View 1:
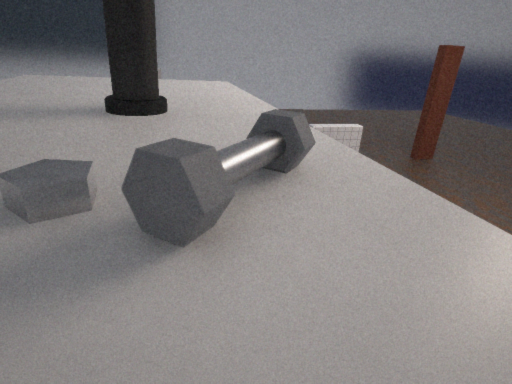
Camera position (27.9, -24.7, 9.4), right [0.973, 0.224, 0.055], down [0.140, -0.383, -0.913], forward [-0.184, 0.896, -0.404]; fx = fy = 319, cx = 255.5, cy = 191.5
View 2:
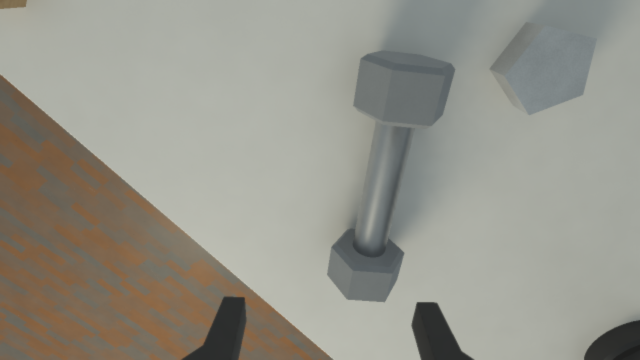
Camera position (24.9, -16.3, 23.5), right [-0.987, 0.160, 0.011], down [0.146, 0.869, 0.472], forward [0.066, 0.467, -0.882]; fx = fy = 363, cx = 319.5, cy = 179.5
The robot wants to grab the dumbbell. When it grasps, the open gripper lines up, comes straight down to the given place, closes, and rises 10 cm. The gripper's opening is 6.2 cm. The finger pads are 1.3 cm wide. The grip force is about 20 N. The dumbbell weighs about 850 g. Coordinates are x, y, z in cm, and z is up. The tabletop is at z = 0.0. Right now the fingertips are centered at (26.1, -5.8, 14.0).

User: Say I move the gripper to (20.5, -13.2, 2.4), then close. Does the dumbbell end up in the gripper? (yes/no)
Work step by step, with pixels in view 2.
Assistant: Open fingertips: (347, 32) and (460, 38)
Their height above the table: 2.4 cm
Way in: clear.
Between the pads: nothing. They close 0.4 cm to the side of it.
Answer: no

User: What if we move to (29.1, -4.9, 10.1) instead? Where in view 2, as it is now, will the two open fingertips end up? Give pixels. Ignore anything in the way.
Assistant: (202, 267) and (331, 271)

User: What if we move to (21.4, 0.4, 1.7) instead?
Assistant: (357, 229) and (440, 232)
